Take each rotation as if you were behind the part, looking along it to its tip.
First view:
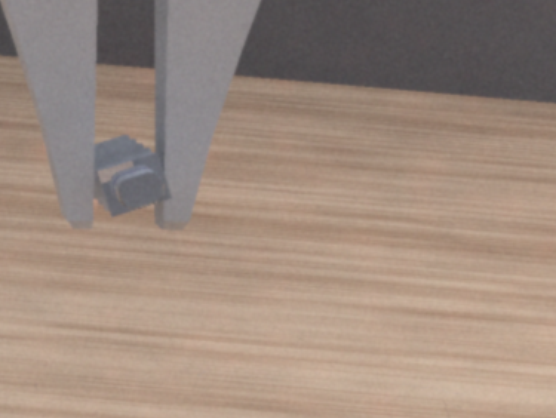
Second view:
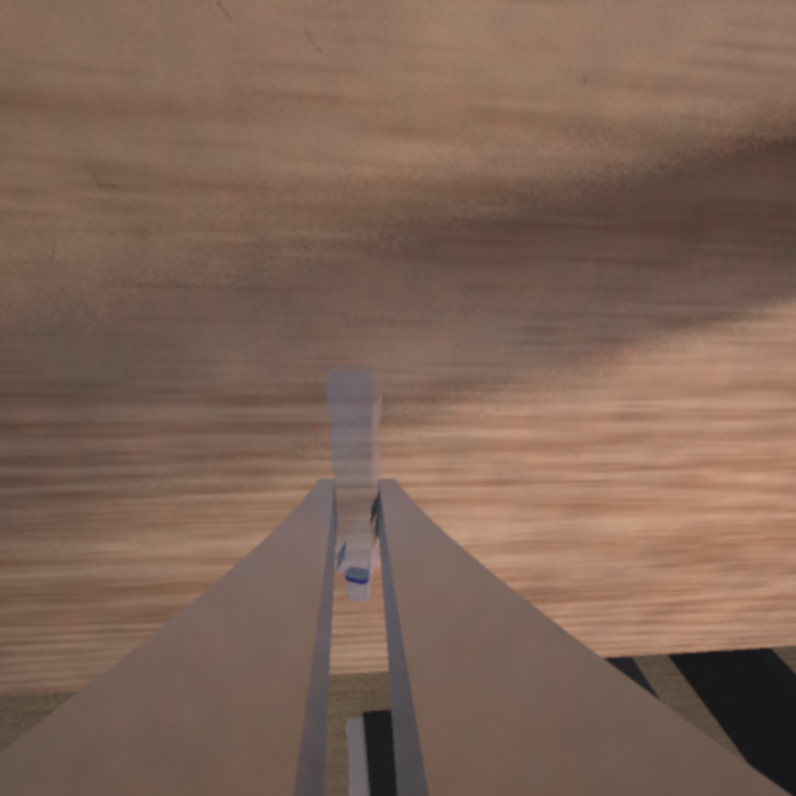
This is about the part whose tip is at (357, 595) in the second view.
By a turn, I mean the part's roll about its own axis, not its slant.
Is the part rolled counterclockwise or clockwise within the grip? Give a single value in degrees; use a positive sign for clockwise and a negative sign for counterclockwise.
18
